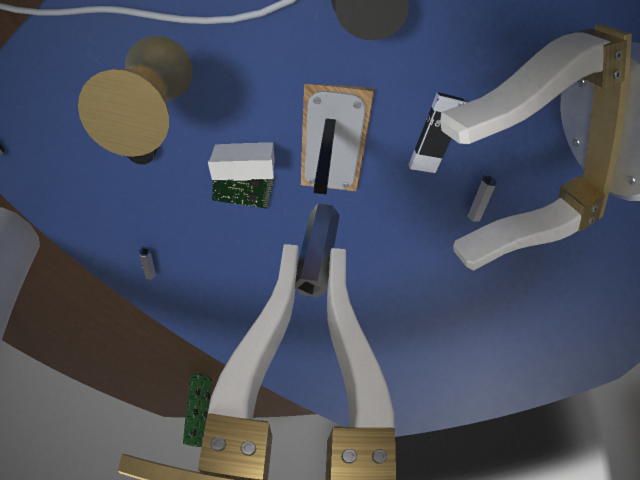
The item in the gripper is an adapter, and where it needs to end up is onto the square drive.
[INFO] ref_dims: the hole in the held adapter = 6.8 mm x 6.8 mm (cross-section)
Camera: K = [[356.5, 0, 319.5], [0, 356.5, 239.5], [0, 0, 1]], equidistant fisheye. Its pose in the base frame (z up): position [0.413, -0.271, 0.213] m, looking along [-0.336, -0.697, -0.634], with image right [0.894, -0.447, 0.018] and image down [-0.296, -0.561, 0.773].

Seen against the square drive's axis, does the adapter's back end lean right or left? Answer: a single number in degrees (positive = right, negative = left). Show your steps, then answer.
Leading end at (325, 213)
30 mm back along its center line: (313, 267)
If it were straight, that would be at (318, 268)
The difference has a component of 4.8 px left
At about 2.58 px/mm, that's 4.8 / 2.58 = 1.9 mm
Its back end leans asin(1.9 / 30) = 4° that way, so its leading end points right
So: -4
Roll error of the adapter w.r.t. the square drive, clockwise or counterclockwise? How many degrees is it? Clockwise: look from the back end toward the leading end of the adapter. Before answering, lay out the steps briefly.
Across its leading end, its midline runs from (314, 207) to (335, 218)
Matched to the square drive, that would run from (312, 211) to (337, 215)
So it's rolled about 27° clockwise
So: 27 degrees clockwise
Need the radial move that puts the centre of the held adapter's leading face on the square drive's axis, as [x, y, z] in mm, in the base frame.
[-4.2, 0.0, -0.4]
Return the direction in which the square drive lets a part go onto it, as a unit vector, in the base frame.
[0.10, -0.06, -0.99]
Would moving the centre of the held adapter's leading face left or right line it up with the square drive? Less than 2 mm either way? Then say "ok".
left
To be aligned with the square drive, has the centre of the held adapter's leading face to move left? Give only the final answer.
yes
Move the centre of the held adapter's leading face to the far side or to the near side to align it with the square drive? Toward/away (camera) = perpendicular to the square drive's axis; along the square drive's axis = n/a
far side
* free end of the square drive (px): (320, 189)
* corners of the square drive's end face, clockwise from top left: (314, 183), (327, 184), (326, 194), (313, 193)
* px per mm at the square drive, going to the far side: 1.5
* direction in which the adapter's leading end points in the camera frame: [0.16, -0.76, 0.63]
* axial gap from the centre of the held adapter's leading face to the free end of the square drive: 17.5 mm
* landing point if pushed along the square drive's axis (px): (328, 186)
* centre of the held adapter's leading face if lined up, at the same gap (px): (316, 215)
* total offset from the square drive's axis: 4.3 mm
